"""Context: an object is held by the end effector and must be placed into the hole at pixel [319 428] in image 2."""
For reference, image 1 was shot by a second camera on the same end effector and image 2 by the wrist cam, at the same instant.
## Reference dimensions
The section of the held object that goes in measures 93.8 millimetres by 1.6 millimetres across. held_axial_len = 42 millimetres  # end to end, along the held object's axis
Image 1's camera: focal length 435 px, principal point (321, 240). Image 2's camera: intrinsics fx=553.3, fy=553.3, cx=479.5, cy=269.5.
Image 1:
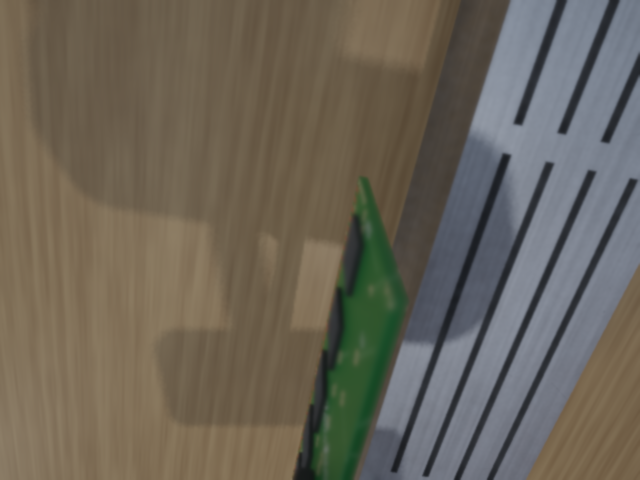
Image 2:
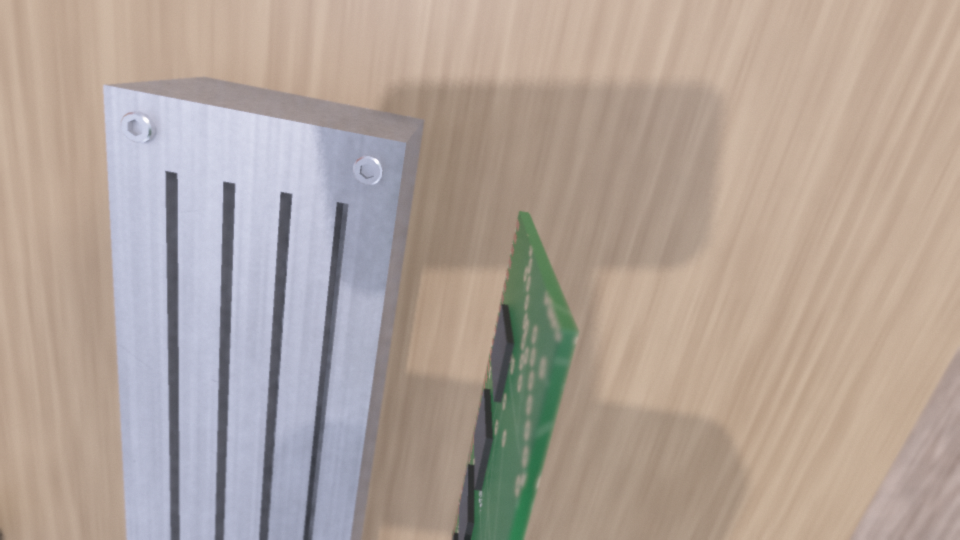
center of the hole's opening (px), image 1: (441, 339)
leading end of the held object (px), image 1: (318, 375)
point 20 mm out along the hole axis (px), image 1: (465, 396)
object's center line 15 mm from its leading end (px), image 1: (317, 428)
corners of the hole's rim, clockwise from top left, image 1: (499, 162), (508, 163), (398, 468), (391, 467)
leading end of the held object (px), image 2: (471, 461)
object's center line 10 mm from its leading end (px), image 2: (471, 502)
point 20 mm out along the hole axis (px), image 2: (287, 503)
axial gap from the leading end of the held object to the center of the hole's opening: 11.6 mm
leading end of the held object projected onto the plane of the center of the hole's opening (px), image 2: (471, 421)
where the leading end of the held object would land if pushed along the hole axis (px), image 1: (318, 343)
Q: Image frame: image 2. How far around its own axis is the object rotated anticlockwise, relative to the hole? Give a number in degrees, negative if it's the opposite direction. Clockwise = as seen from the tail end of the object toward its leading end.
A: 1
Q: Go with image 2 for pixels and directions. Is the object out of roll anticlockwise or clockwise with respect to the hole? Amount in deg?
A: 1 degree anticlockwise
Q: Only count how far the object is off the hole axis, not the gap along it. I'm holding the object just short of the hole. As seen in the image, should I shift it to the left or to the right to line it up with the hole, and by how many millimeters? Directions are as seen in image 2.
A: To the left, 29.5 mm
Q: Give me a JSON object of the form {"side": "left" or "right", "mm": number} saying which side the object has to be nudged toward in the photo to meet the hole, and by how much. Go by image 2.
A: {"side": "left", "mm": 29.5}
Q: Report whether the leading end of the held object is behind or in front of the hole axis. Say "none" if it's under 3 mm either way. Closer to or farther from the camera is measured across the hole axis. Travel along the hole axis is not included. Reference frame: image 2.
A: in front
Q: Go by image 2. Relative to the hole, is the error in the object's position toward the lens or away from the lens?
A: Toward the lens
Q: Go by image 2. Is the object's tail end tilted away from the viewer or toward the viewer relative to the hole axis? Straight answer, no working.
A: toward
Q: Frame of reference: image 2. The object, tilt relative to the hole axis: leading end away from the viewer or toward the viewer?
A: away
